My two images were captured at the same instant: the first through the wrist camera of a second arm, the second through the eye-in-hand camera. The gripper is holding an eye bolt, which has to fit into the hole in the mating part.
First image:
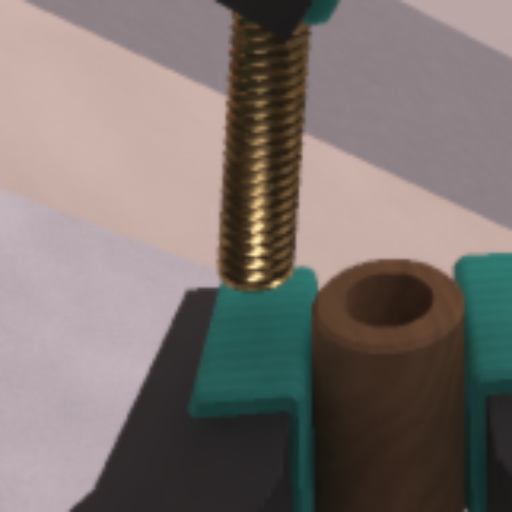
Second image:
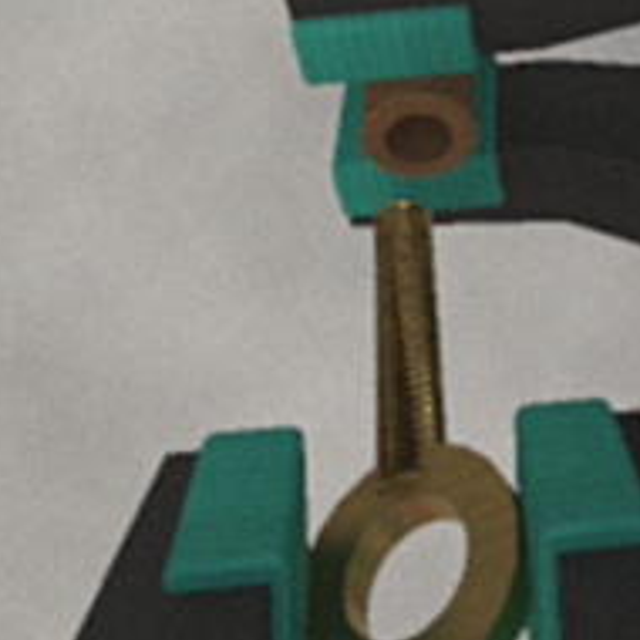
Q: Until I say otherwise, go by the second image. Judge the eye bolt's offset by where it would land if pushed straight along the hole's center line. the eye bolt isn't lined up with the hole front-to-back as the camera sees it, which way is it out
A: back, away from the camera
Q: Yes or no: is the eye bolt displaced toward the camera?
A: No
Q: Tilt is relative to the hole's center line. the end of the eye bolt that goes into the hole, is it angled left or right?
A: left
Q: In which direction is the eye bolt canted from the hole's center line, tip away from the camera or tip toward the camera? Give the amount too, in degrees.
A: away, 5°
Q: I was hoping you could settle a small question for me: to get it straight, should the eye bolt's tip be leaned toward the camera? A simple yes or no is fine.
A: Yes
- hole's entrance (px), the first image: [388, 299]
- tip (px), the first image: [255, 269]
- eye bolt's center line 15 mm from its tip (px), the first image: [267, 85]
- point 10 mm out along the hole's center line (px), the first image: [388, 170]
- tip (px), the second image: [403, 220]
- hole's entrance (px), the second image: [419, 139]
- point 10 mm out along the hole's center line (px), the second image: [418, 221]
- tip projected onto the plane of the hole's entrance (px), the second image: [403, 213]
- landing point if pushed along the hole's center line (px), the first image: [255, 280]
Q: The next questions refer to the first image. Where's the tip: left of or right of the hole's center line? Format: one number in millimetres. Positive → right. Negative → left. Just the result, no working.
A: -9.9
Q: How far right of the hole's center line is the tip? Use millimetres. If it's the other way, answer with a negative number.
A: -9.9
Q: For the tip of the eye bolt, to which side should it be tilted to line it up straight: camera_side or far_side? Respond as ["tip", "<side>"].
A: ["tip", "camera_side"]
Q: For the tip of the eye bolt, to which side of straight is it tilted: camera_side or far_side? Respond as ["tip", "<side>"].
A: ["tip", "far_side"]
